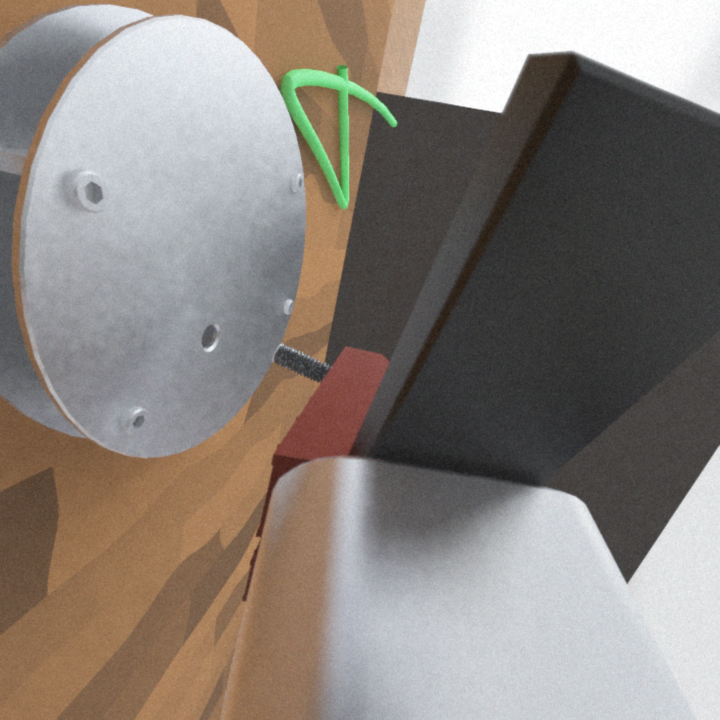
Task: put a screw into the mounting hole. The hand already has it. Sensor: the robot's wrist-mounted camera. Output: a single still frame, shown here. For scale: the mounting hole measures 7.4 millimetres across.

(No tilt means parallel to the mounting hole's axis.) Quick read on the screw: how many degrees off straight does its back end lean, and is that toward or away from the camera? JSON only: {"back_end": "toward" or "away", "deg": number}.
{"back_end": "away", "deg": 7.9}

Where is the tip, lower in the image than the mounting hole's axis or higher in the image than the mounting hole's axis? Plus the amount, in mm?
Higher, 1.2 mm

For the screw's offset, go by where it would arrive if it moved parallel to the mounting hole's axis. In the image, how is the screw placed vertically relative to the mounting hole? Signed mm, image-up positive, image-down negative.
+1.2 mm

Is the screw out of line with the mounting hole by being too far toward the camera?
Yes

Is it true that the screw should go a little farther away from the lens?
Yes

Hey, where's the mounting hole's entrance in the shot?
(211, 337)

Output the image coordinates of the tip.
(277, 352)

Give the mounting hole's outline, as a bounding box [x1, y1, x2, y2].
[203, 325, 218, 349]

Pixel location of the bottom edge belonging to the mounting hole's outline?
(207, 349)

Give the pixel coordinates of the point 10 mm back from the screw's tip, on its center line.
(310, 368)

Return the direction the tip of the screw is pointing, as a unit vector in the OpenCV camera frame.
[-0.91, -0.42, 0.02]

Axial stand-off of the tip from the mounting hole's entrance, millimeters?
23.1 mm

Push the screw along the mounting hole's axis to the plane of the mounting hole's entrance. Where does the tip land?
(202, 330)

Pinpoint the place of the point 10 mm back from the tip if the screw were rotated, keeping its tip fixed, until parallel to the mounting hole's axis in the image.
(311, 362)

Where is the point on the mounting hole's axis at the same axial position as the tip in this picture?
(282, 358)
